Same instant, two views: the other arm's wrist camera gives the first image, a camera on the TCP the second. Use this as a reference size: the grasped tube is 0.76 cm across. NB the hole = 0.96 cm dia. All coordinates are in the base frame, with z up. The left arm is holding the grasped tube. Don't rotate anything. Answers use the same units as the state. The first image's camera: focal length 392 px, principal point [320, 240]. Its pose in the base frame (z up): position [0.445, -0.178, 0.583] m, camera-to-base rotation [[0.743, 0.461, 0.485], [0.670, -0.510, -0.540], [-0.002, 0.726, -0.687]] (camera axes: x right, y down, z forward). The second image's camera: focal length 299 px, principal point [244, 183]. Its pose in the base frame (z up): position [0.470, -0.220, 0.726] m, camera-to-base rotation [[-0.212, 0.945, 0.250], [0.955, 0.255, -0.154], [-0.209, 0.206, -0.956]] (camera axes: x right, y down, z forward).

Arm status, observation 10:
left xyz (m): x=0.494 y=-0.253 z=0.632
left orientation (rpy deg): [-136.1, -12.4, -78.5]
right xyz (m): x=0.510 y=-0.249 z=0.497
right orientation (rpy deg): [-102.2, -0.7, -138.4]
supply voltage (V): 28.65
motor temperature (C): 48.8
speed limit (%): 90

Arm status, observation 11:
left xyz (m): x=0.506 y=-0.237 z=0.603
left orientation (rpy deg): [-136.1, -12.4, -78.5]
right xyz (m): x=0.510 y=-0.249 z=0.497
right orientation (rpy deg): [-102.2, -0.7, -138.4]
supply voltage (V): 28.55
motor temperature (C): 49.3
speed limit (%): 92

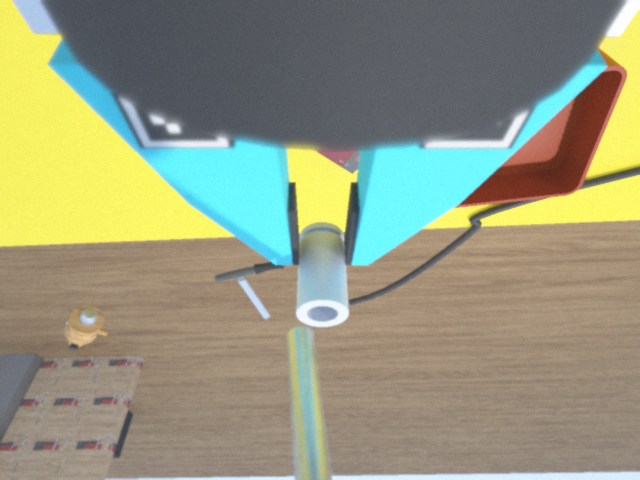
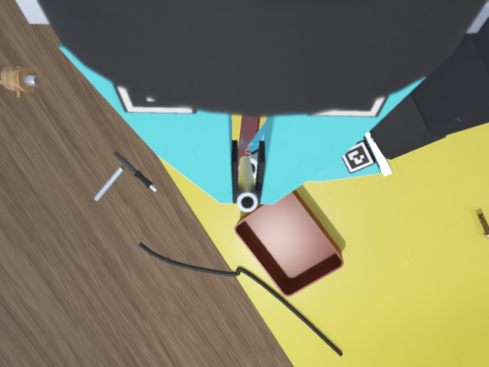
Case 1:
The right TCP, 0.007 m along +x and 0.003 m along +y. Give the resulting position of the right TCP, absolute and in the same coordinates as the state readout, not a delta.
x=0.517 y=-0.246 z=0.497

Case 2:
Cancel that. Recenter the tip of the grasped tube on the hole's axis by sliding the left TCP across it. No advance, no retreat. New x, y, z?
x=0.512 y=-0.235 z=0.603
